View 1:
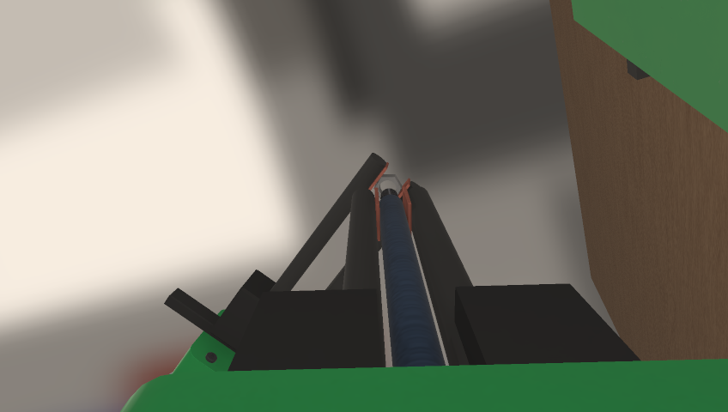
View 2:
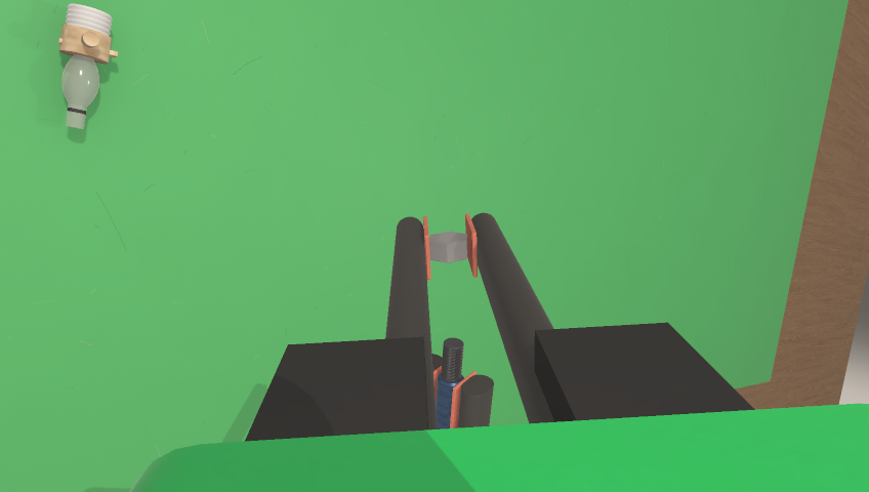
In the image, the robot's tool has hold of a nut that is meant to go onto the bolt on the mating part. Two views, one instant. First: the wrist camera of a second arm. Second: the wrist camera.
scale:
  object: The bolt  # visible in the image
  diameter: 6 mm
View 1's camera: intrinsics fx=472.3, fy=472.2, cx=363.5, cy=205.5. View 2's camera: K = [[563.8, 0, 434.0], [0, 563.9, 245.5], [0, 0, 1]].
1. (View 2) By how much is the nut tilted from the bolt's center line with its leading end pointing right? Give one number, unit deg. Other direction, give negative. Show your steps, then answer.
Leading end at [448, 256]
10 mm back along its center line: [447, 218]
If it were straight, that would be at [451, 219]
The difference has a component of 4.2 px left
At about 3.98 px/mm, that's 4.2 / 3.98 = 1.1 mm
Its back end leans asin(1.1 / 10) = 6° that way, so its leading end points right
Answer: 6

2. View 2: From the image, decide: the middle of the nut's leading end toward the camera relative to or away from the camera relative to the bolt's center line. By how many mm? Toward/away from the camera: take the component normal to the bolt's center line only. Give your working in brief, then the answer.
View 2: leading end at [448, 256], bolt at [453, 342]
View 1: leading end at [387, 188], bolt at [389, 196]
Let g be the gap along the axis, d the offset away from view 2's camera, and s the offset to the right in view 2
s ≈ -3.0 mm
In view 2 it looks 21.7 mm out along the axis: 0.86 g + 0.51 d + 0.01 s = 21.7
In view 1 it looks 0.0 mm across the axis (right is positive): 0.65 d - 0.76 s = 0.0
Solving: g = 27.3 mm, d = -3.5 mm
Answer: 3.5 mm toward

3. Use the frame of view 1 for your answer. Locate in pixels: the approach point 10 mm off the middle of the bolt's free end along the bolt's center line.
[387, 188]

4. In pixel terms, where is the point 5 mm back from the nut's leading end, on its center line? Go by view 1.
[388, 185]

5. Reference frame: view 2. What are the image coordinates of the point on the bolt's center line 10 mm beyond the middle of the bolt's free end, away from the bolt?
[456, 310]

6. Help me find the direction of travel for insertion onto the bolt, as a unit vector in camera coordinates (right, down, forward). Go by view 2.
[-0.06, 0.93, 0.36]

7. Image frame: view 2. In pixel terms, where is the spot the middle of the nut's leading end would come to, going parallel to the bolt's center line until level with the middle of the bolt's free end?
[442, 348]

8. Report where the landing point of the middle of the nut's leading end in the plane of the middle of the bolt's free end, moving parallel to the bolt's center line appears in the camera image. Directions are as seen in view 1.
[391, 209]
